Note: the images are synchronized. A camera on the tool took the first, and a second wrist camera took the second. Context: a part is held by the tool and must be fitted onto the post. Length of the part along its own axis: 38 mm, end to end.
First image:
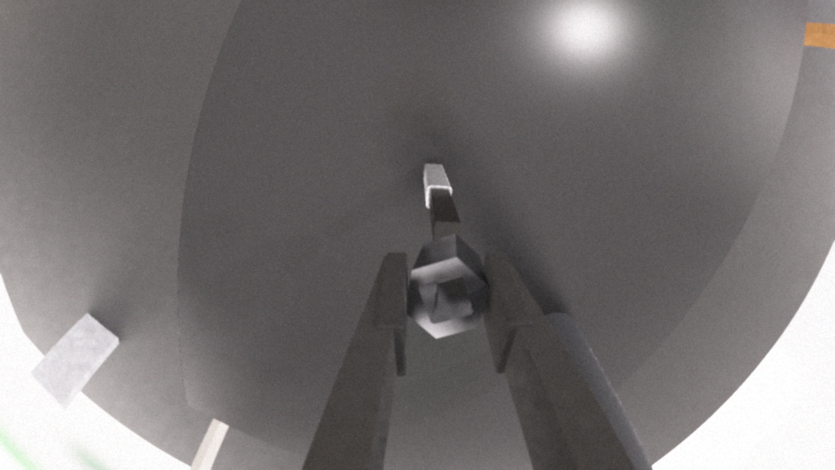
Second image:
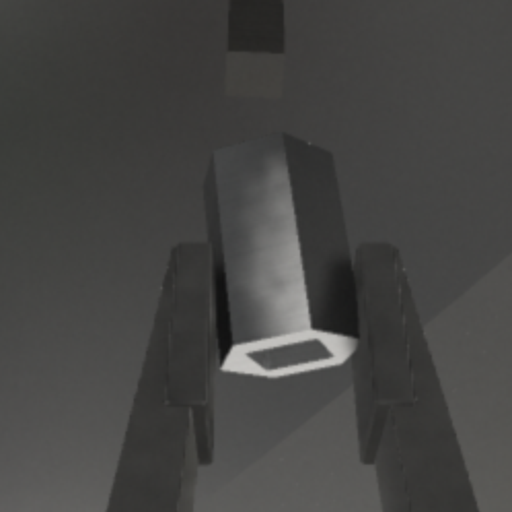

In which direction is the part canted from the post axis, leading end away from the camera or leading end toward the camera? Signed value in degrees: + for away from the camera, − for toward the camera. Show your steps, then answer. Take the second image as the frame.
Leading end at (266, 168)
30 mm back along its center line: (285, 313)
If it were straight, that would be at (267, 295)
The difference has a component of 23.3 px away from the camera
At about 3.28 px/mm, that's 23.3 / 3.28 = 7.1 mm
Its back end leans asin(7.1 / 30) = 14° that way, so its leading end points toward the camera
So: -14
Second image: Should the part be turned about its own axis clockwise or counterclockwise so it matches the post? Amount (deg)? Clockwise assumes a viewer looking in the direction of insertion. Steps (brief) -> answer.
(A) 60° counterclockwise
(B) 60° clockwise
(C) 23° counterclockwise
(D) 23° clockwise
Across its leading end, its midline runs from (206, 184) to (327, 152)
Matched to the post, that would run from (202, 172) to (328, 165)
So it's rolled about 23° counterclockwise
So: D
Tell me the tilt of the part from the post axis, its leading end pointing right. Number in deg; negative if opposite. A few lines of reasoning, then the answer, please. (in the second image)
Leading end at (266, 168)
30 mm back along its center line: (285, 313)
If it were straight, that would be at (267, 295)
The difference has a component of 19.2 px right
At about 5.75 px/mm, that's 19.2 / 5.75 = 3.3 mm
Its back end leans asin(3.3 / 30) = 6° that way, so its leading end points left
So: -6
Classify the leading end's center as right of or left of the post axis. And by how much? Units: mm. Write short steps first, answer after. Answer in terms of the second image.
Leading end at (266, 168), post at (254, 75)
Gap along the axis ≈ 29.4 mm
Pushed straight on, it lands at (265, 73)
Its miss has a component of 10.5 px right
Scale that way ≈ 4.56 px/mm
Offset = 10.5 / 4.56 = 2.3 mm
So: Right, 2.3 mm
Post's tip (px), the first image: (447, 234)
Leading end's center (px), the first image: (448, 264)
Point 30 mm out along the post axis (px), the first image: (453, 264)
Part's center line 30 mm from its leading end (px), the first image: (446, 290)
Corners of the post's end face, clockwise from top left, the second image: (226, 51), (285, 54), (281, 98), (224, 95)
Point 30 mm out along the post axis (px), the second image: (254, 172)
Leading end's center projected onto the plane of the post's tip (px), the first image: (442, 234)
